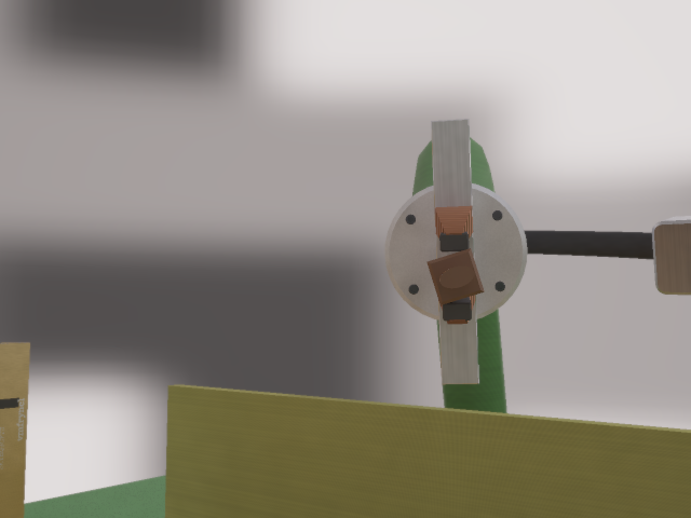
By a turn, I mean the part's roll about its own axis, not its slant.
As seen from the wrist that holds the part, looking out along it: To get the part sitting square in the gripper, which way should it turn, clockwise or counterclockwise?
counterclockwise

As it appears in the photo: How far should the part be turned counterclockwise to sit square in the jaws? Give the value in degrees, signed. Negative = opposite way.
-15
